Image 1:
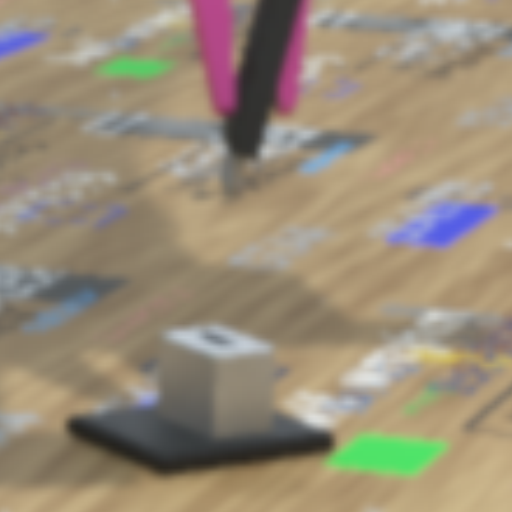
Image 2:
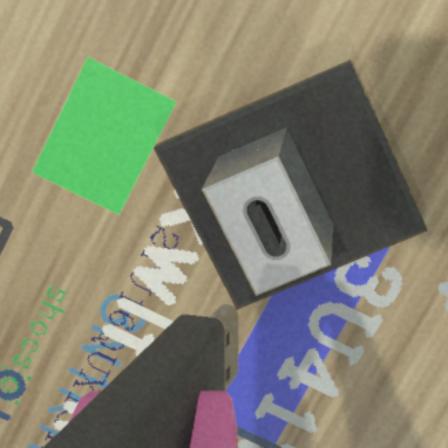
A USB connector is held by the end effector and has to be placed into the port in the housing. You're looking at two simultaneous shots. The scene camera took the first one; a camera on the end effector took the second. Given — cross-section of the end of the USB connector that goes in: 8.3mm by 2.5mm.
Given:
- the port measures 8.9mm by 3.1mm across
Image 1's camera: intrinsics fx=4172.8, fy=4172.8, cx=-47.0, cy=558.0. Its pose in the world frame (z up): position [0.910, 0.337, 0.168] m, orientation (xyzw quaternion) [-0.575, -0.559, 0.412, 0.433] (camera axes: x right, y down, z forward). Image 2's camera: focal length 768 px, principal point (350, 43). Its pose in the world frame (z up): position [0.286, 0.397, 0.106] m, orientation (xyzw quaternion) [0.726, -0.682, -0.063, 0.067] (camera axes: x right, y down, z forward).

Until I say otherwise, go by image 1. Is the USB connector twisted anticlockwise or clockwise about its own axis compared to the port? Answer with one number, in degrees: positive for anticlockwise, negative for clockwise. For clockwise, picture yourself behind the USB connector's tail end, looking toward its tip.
-24

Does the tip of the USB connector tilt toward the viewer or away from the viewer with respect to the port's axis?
away

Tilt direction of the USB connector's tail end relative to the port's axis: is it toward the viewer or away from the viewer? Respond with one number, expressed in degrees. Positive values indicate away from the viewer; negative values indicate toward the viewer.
-4

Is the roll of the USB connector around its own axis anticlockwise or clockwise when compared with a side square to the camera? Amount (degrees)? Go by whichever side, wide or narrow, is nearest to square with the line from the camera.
Hard to tell from this view: probably between 1 degree anticlockwise and 44 degrees anticlockwise. I'd look again from closer, or from another side.

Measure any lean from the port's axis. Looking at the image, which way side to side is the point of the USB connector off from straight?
Left

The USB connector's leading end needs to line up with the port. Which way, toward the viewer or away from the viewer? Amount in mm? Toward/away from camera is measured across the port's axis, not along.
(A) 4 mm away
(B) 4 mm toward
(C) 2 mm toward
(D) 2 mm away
C
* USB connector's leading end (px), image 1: (228, 187)
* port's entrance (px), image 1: (216, 339)
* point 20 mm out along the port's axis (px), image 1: (220, 221)
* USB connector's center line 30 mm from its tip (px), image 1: (275, 13)
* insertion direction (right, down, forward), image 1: [-0.01, 0.96, 0.29]
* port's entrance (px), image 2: (266, 228)
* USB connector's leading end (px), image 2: (228, 340)
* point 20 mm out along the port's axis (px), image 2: (247, 302)
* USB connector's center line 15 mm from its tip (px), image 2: (164, 417)
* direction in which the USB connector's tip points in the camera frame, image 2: [0.21, -0.07, 0.97]
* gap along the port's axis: 25 mm
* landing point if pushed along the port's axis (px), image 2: (256, 238)
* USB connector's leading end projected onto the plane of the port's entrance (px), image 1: (223, 337)

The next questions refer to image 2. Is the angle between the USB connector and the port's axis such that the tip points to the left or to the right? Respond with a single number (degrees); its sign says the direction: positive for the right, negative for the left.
14

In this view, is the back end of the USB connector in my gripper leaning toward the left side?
Yes

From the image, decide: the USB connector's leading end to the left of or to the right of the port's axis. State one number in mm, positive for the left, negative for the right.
1

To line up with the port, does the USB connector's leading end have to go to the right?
yes
